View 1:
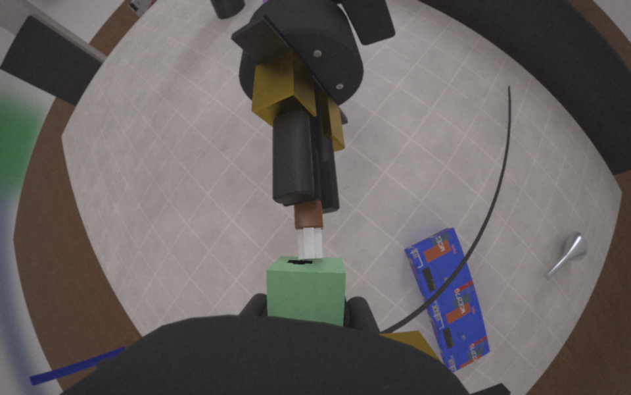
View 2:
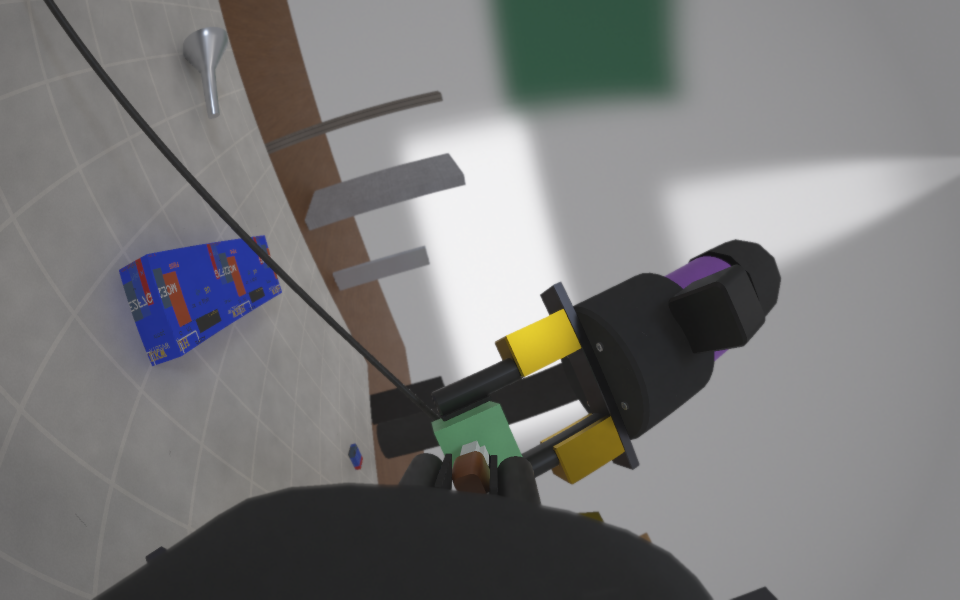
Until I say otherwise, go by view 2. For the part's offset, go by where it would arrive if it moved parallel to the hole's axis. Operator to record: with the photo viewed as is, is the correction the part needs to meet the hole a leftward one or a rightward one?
Rightward

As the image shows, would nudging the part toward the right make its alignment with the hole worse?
No

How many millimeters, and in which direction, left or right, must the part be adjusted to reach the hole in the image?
2.3 mm, right

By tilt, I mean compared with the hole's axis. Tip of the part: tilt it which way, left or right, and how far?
11.1° to the left

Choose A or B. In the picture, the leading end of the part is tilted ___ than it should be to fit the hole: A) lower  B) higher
B

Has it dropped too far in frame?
No

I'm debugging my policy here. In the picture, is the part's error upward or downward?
Upward
